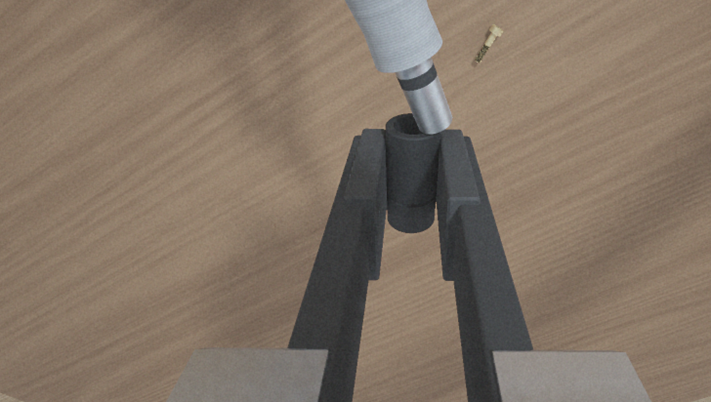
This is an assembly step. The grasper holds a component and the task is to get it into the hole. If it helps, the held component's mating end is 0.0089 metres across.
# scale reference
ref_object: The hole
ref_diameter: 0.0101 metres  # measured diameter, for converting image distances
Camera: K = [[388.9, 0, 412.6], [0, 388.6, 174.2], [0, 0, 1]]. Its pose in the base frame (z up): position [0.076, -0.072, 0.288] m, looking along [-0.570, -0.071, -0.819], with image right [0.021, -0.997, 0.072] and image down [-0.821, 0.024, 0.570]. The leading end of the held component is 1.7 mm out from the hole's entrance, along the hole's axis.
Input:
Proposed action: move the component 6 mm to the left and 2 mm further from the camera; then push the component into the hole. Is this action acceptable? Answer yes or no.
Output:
No. Tilt the component's tail end 21.2 degrees to the right and 6.6 degrees further from the camera, pivoting on its tip. Then make that move, and push it straight in.
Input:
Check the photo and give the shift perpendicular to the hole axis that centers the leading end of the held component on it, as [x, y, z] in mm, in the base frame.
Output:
[0.0, 5.5, -2.6]
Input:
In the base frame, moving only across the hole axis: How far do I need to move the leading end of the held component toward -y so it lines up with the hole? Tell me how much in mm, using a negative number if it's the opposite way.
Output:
-6
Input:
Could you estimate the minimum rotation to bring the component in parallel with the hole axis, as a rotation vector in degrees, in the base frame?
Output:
[0, 4, -22]
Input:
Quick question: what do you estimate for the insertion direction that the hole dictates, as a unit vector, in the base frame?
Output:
[-1.00, 0.00, -0.01]
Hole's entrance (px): (413, 125)
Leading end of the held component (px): (435, 123)
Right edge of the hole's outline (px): (432, 125)
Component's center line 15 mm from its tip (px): (415, 71)
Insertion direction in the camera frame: [-0.02, 0.82, 0.58]
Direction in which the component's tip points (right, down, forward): [0.35, 0.71, 0.61]
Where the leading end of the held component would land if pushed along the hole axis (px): (435, 129)
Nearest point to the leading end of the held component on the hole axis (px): (413, 119)
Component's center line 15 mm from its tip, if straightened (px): (439, 65)
